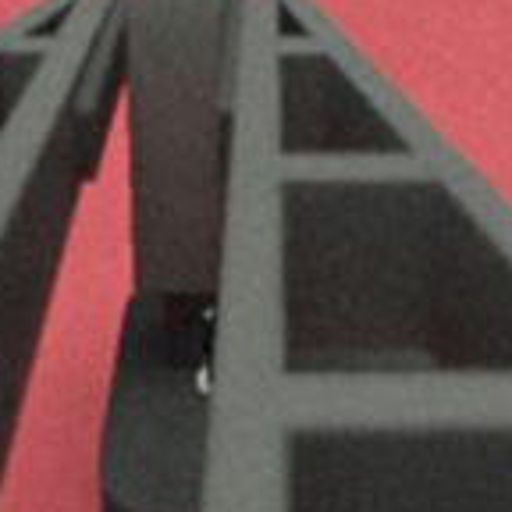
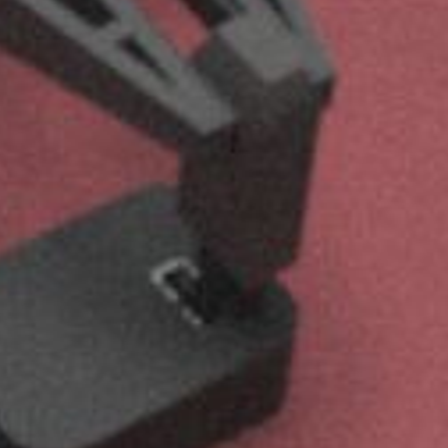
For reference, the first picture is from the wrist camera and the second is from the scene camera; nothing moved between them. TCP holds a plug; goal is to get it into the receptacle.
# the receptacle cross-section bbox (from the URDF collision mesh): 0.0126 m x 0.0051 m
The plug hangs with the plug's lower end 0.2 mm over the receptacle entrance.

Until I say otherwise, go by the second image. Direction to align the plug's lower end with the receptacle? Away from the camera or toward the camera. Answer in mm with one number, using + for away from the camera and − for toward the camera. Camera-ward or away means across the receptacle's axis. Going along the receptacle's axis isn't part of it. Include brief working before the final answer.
The second image: tip at [228, 291], receptacle at [192, 294]
The first image: tip at [187, 333], receptacle at [229, 348]
Let g be the gap along the axis, d the offset away from the second image's camera, and s the offset to the right in the second image
s ≈ 5.2 mm
In the second image it looks 1.0 mm out along the axis: 0.67 g + 0.75 d - 0.01 s = 1.0
In the first image it looks 1.8 mm out along the axis: 0.77 g - 0.47 d + 0.43 s = 1.8
Solving: g = 0.2 mm, d = 1.2 mm
=> -1.2

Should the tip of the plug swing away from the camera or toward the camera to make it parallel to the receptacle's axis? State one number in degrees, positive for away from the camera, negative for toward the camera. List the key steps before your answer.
If it were straight, the plug would be seen about 42° from end-on
It's seen about 42° from end-on
Its upper end leans 42 - 42 = 0°
=> 0

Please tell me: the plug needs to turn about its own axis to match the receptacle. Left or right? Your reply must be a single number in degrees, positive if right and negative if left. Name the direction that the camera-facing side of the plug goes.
1
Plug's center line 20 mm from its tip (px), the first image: [185, 179]
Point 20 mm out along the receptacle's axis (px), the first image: [228, 192]
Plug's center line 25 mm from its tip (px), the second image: [244, 175]
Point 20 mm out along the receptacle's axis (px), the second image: [203, 202]
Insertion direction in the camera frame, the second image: [0.00, 0.56, 0.83]
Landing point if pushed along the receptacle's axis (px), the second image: [228, 292]
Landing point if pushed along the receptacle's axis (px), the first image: [187, 334]
